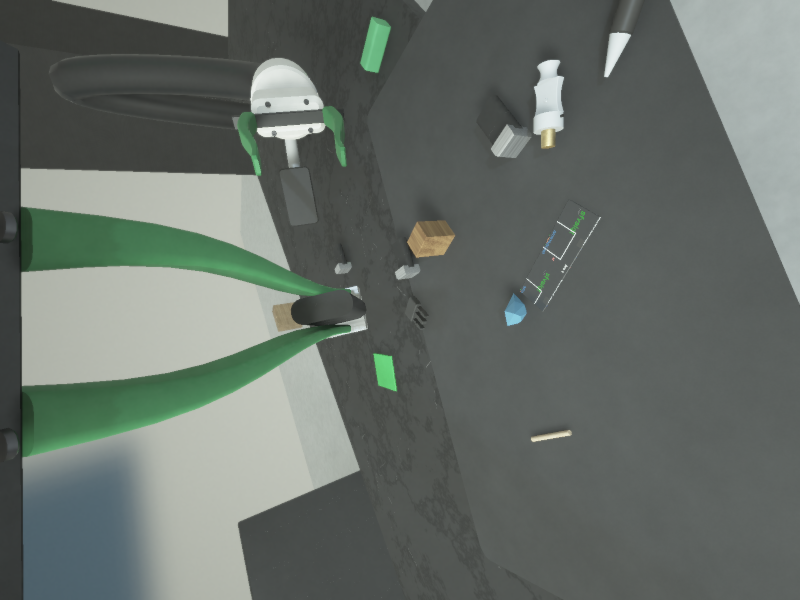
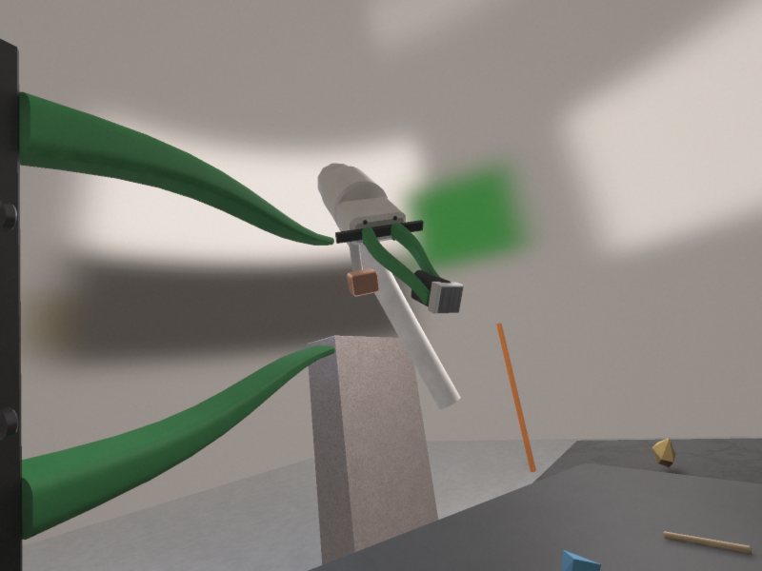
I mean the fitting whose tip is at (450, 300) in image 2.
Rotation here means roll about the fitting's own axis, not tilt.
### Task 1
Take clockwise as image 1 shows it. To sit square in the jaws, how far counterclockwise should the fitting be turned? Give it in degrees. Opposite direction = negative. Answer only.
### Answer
-13
